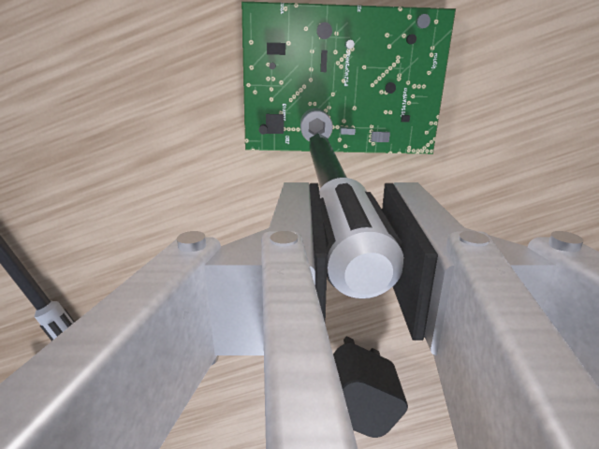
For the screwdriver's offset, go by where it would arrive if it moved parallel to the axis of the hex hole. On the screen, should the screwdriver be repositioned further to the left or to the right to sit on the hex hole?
It should be repositioned further to the right.
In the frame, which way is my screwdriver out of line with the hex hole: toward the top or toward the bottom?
bottom
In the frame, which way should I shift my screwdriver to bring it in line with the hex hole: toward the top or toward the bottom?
top
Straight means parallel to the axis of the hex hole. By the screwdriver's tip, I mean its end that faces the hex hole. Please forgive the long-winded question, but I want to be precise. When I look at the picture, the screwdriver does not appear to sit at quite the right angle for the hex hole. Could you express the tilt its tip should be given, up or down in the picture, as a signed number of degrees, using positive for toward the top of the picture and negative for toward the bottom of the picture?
-2°
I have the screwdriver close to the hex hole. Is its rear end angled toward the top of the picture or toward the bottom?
Bottom
